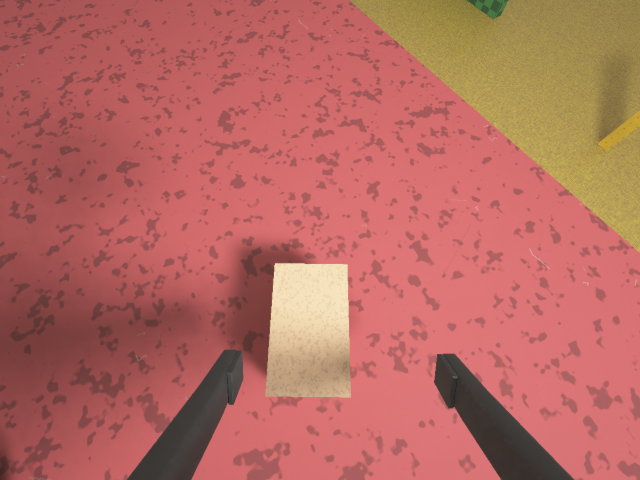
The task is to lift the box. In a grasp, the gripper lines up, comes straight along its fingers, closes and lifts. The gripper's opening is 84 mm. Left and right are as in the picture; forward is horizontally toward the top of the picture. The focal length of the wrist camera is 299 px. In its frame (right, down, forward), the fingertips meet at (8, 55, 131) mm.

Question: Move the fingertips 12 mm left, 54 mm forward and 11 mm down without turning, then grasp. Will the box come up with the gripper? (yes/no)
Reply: yes

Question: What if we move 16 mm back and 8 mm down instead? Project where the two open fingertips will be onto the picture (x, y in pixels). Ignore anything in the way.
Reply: (243, 404) and (433, 407)

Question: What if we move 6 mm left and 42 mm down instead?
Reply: (249, 365) and (398, 367)

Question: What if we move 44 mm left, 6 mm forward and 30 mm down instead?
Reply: (174, 353) and (331, 356)

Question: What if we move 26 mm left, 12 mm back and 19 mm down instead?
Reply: (195, 391) and (371, 394)

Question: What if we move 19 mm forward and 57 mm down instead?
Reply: (266, 333) and (397, 335)
